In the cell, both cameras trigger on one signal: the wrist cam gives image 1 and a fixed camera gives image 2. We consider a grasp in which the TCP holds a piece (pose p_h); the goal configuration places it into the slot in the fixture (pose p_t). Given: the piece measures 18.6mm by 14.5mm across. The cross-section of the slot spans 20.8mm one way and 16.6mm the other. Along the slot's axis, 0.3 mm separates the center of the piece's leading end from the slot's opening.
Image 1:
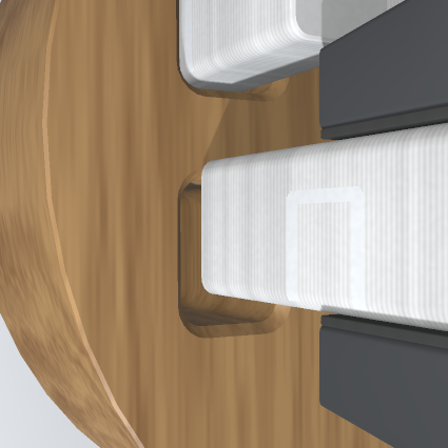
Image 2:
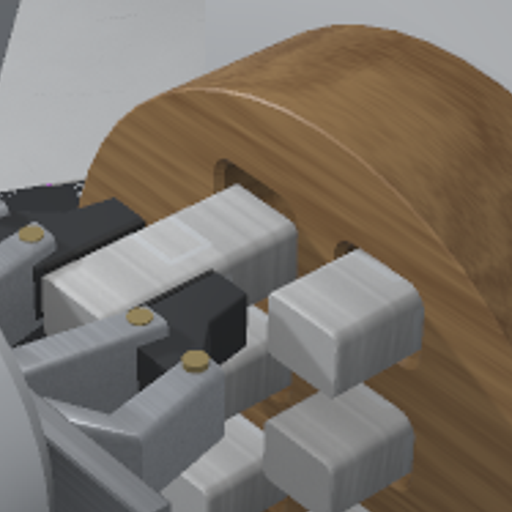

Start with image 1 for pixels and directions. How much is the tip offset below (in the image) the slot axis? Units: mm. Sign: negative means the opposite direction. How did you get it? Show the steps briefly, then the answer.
Tip at (242, 227), slot at (236, 252)
Gap along the axis ≈ 0.3 mm
Pushed straight in, it lands at (240, 227)
Its miss has a component of 25.4 px up in the image
Scale that way ≈ 7.02 px/mm
Offset = 25.4 / 7.02 = 3.6 mm
Answer: -3.6
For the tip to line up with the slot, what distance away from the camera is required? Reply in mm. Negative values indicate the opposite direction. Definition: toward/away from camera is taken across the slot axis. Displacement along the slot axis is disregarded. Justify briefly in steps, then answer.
Image 1: tip at (242, 227), slot at (236, 252)
Image 2: tip at (265, 233), slot at (254, 220)
Let g be the gap along the axis, d the offset away from image 1's camera, and s the offset downward in image 1
s ≈ -3.6 mm
In image 1 it looks 0.6 mm out along the axis: 0.63 g + 0.78 d + 0.02 s = 0.6
In image 2 it looks 3.1 mm across the axis (down is positive): 0.7 d - 0.71 s = 3.1
Solving: g = 0.1 mm, d = 0.8 mm
Answer: -0.8
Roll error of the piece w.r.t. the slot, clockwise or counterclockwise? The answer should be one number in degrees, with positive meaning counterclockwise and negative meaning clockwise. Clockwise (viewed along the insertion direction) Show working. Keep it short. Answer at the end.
Across its tip, its midline runs from (242, 289) to (242, 164)
Matched to the slot, that would run from (242, 289) to (242, 164)
So it's rolled about 0°
Answer: 0
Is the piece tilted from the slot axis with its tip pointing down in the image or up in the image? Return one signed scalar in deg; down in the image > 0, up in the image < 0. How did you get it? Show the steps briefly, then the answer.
Tip at (242, 227)
20 mm back along its center line: (365, 227)
If it were straight, that would be at (363, 225)
The difference has a component of 1.8 px down in the image
At about 8.97 px/mm, that's 1.8 / 8.97 = 0.2 mm
Its tail end leans asin(0.2 / 20) = 1° that way, so its tip points up in the image
Answer: -1
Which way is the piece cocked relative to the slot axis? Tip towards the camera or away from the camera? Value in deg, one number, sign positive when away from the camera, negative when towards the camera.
-1
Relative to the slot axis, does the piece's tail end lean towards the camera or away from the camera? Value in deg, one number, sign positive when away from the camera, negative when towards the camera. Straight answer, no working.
1
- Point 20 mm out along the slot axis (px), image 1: (356, 257)
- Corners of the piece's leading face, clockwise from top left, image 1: (202, 162), (280, 166), (280, 287), (202, 291)
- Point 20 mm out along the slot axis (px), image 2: (171, 261)
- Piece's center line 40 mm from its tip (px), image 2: (94, 318)
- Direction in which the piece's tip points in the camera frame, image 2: [0.70, -0.38, 0.61]
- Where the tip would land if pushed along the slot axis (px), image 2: (267, 232)
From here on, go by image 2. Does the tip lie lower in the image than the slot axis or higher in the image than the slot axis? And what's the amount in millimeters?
Lower, 3.1 mm
